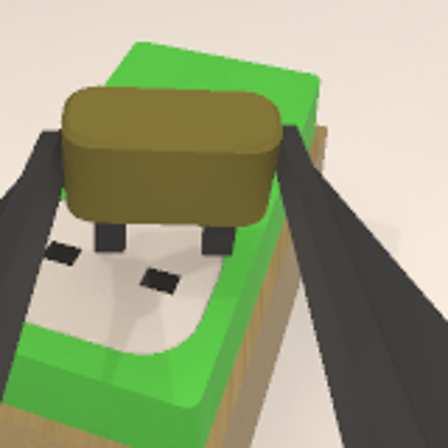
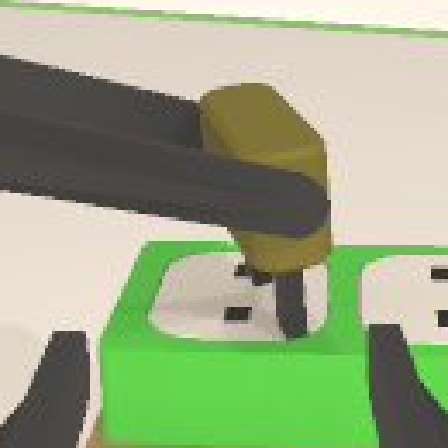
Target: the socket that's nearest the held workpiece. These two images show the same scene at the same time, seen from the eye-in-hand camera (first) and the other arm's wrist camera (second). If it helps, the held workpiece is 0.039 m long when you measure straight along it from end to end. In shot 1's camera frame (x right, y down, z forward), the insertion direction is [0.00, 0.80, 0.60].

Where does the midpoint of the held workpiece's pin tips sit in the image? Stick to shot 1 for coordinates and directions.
(163,247)
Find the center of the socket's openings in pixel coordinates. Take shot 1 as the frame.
(110,266)
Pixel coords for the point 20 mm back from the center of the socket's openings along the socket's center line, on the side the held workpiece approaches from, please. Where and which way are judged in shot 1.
(102,196)
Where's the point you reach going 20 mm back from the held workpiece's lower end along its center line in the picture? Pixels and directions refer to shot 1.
(168,184)
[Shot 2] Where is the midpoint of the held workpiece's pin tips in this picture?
(275,304)
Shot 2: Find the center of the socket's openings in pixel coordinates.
(242,291)
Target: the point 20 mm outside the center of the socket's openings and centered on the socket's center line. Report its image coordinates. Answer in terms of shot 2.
(240,197)
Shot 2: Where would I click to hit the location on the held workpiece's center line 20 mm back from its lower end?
(266,211)
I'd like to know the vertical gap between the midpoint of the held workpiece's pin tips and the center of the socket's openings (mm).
1.3
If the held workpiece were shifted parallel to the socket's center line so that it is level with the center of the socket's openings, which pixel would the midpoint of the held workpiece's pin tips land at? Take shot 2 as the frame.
(275,310)
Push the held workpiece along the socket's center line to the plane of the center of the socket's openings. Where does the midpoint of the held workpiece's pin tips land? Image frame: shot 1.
(163,252)
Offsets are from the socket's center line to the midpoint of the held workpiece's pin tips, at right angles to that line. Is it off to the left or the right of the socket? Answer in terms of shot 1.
right
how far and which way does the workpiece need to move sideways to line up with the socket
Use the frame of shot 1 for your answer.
11.2 mm left
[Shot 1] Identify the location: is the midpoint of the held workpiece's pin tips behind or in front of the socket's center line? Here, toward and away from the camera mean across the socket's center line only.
Behind
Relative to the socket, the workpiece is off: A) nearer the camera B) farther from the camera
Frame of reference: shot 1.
B
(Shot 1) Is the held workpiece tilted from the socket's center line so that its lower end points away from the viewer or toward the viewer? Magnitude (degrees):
6° away
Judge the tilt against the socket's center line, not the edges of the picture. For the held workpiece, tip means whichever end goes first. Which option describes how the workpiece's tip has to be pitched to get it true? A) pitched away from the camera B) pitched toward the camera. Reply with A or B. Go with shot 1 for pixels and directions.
B
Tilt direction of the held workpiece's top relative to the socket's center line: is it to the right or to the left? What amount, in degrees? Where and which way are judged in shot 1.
4° right
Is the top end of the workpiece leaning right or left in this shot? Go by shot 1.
Right.
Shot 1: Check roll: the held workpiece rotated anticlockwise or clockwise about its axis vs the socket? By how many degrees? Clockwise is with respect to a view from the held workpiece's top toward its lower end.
21° anticlockwise
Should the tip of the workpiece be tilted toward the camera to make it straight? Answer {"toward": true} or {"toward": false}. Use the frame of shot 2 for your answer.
{"toward": true}
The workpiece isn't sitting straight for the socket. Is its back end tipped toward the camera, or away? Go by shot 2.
Toward
